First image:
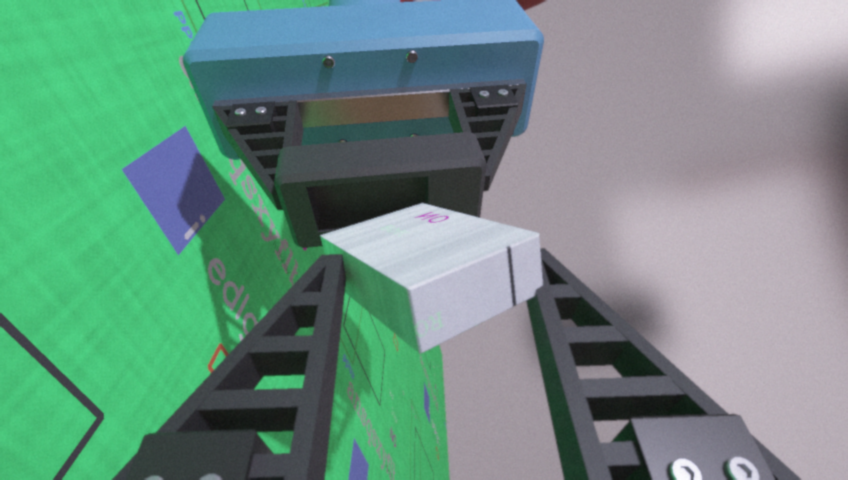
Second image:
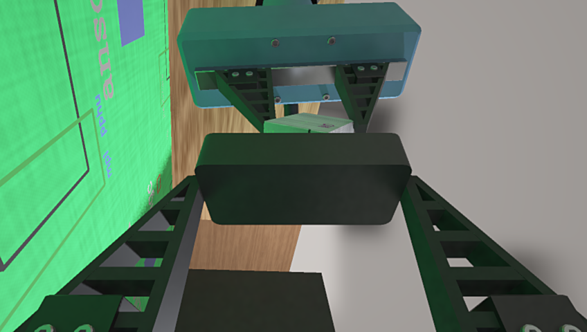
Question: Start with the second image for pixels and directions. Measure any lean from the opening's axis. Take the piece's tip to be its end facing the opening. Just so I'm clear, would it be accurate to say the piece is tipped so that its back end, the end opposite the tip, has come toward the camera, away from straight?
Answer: No
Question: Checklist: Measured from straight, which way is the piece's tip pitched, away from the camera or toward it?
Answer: The tip is pitched 30° toward the camera.
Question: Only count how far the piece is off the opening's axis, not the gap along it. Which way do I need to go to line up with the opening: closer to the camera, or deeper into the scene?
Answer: Closer to the camera.
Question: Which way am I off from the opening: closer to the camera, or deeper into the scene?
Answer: Deeper into the scene.
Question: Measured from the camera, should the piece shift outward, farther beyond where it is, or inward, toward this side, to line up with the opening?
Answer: Inward
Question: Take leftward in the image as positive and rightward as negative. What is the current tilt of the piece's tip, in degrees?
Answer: 26°
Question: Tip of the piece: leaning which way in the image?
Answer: Left
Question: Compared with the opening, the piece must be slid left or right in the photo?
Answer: Left
